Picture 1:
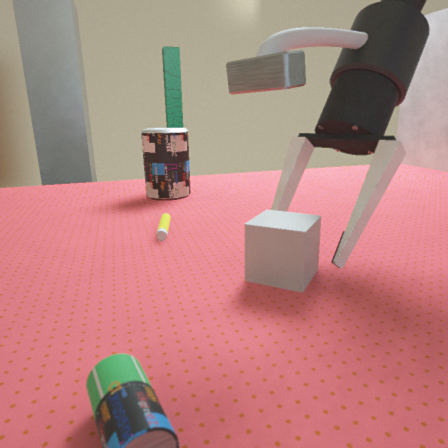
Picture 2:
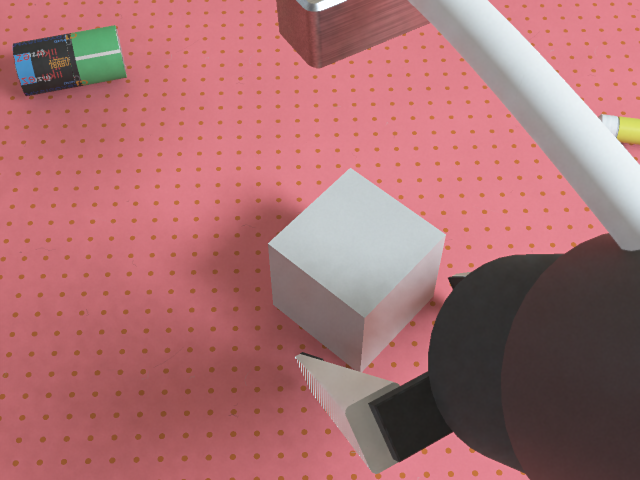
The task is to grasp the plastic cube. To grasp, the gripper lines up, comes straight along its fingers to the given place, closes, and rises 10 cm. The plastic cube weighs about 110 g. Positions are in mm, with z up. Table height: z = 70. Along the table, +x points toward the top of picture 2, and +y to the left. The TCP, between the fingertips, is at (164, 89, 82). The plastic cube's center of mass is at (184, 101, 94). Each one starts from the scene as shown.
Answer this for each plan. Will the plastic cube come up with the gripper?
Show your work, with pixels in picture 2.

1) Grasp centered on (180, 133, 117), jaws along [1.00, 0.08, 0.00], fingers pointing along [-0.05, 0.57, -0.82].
Open fingertips: (268, 179) and (278, 330)
Their height above the table: 47 mm
Way in: clear.
The fingers overlap it by 8 mm from their tips.
They meet a corner or a slope.
That's too steep for friction to hold.
Answer: No.

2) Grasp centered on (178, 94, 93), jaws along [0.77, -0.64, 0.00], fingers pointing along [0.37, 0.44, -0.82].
Open fingertips: (318, 344) and (423, 230)
Their height above the table: 23 mm
Way in: clear.
The fingers overlap it by 30 mm from their tips.
Width at the pads: 49 mm
Once gripped, the pads press on it head-on.
Weight: about 110 g
Center of mass: (355, 271)
The pads can hold that.
Answer: Yes.
